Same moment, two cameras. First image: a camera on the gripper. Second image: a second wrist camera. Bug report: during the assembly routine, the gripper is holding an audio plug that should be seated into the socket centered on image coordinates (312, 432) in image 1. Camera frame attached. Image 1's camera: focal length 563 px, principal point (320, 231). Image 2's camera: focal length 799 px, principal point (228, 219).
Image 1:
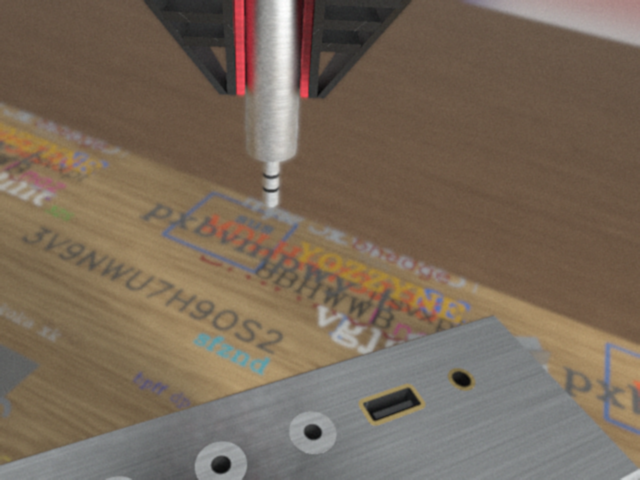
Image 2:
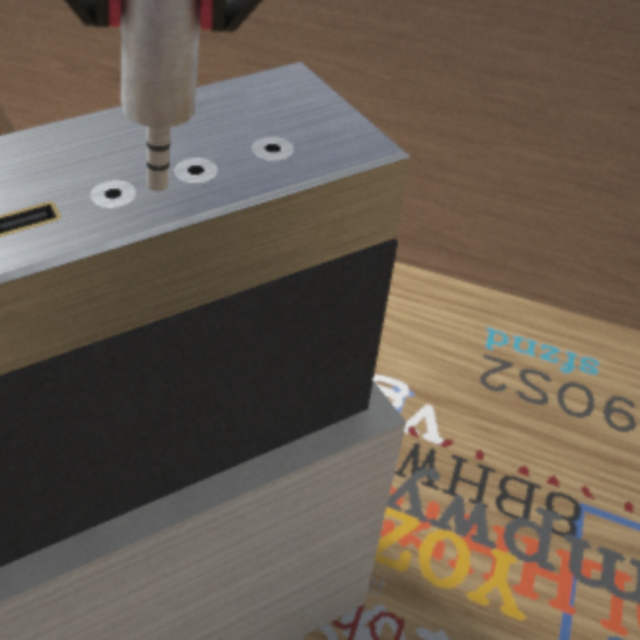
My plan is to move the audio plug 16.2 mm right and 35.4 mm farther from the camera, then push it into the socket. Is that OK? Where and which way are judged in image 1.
No. That move goes the wrong way. Tilt the audio plug's back end 3.9 deg right, pivoting on its bottom. Move the audio plug 16.2 mm right and 35.4 mm closer to the camera. Then slide it straight in.

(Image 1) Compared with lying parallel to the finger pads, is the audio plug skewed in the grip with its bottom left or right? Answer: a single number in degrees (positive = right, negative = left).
0.0
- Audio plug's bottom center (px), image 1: (270, 204)
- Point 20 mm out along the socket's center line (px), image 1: (327, 368)
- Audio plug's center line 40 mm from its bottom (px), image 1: (273, 21)
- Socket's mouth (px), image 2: (113, 193)
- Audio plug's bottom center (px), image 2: (157, 187)
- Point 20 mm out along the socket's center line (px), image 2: (103, 113)
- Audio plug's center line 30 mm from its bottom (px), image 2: (160, 3)
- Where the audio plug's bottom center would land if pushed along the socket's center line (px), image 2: (167, 318)
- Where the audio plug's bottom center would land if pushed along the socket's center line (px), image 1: (260, 300)
